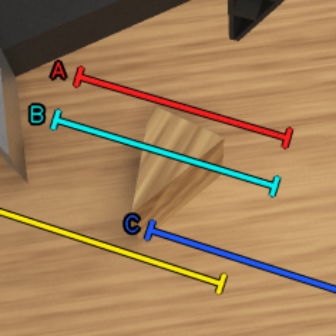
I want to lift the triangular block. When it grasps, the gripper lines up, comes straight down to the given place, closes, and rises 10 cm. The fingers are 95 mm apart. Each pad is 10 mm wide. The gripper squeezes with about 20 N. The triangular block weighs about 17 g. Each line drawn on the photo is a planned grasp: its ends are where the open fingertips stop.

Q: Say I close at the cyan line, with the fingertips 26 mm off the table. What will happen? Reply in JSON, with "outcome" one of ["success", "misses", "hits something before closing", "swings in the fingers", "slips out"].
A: {"outcome": "success"}
